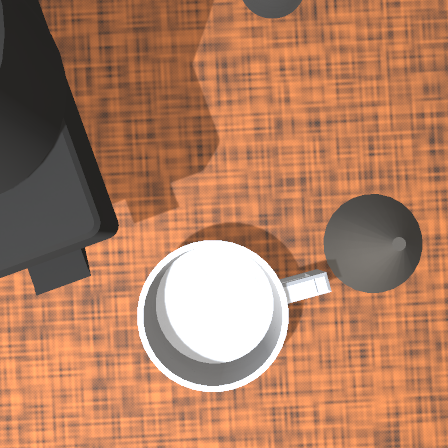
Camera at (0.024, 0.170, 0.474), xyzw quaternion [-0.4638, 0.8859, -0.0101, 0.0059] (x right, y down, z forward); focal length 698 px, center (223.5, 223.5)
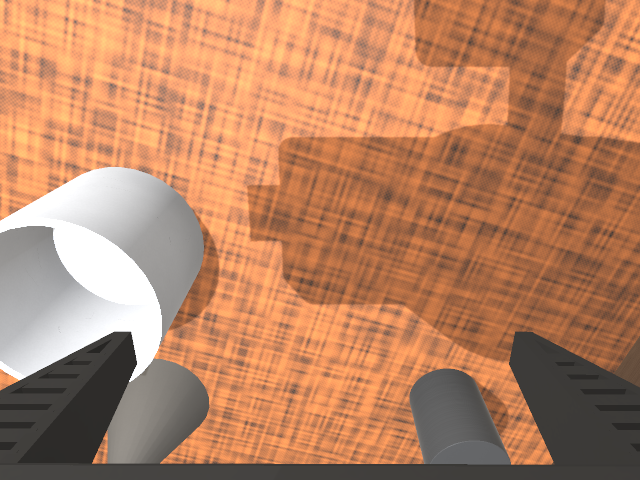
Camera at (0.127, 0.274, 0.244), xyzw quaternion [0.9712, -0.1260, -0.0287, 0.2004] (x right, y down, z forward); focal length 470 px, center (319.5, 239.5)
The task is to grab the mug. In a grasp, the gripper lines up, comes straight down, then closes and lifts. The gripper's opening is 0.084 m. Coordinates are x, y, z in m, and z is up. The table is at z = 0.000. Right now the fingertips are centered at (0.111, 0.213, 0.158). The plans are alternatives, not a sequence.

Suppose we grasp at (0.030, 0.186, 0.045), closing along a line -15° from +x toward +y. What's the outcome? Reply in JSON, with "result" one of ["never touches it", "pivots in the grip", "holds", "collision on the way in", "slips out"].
{"result": "holds"}

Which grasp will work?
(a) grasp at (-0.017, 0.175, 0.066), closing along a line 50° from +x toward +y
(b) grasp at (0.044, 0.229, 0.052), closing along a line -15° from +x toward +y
(a)

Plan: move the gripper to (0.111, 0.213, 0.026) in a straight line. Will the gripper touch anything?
No

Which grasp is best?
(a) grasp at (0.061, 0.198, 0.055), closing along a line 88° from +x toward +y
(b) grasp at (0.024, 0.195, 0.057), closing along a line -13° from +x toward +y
(b)

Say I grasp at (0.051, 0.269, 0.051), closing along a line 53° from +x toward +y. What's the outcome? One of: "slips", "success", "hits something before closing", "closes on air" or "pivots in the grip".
hits something before closing

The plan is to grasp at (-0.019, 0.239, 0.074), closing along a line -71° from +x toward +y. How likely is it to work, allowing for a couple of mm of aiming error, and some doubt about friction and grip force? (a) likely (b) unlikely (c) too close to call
c
